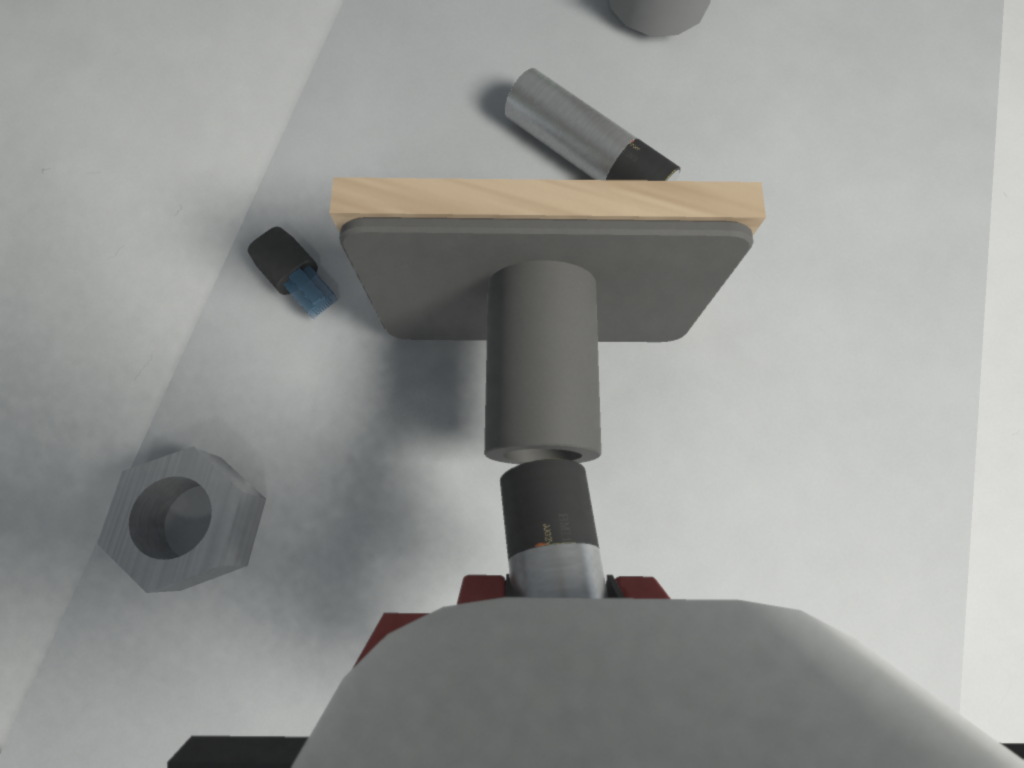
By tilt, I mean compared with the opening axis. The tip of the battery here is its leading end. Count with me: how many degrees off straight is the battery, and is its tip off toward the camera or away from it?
13 degrees, away from the camera.
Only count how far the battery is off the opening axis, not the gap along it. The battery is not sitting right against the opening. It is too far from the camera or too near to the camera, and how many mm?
Too near to the camera, by 15.4 mm.
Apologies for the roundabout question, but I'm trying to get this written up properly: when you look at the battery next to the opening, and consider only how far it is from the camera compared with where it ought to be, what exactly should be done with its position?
Move it farther from the camera
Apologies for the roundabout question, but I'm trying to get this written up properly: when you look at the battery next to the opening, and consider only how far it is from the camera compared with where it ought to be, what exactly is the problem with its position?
It's too close to the camera
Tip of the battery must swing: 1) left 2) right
2
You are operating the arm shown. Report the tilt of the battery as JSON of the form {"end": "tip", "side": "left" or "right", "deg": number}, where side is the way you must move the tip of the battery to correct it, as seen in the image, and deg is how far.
{"end": "tip", "side": "right", "deg": 7}
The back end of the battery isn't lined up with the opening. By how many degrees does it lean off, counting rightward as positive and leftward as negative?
+7°
